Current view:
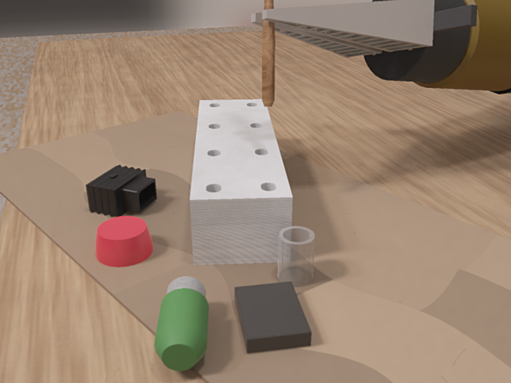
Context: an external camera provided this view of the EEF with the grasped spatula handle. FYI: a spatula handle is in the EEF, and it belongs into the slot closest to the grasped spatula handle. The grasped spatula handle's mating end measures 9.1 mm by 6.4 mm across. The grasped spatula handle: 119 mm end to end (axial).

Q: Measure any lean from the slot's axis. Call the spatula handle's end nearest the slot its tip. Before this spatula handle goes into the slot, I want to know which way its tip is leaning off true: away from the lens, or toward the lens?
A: Toward the lens

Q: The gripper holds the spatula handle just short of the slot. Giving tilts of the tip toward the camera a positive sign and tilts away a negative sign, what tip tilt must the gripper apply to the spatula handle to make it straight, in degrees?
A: -18.0°

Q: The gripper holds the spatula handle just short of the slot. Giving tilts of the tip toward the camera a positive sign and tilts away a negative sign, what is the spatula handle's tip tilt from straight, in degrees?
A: +18.0°

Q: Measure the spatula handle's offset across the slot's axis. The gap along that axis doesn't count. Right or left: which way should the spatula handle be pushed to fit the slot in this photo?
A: It should be pushed to the left.

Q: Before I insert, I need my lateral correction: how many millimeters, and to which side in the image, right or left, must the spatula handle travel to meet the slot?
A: 3.8 mm, left

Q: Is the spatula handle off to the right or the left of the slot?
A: It's off to the right.
